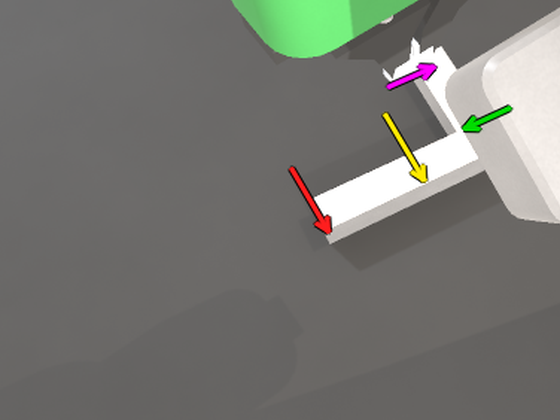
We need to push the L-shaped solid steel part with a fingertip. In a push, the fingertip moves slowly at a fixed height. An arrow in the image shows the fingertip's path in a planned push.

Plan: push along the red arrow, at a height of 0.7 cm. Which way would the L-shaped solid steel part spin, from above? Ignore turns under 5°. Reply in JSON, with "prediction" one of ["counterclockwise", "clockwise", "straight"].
{"prediction": "counterclockwise"}
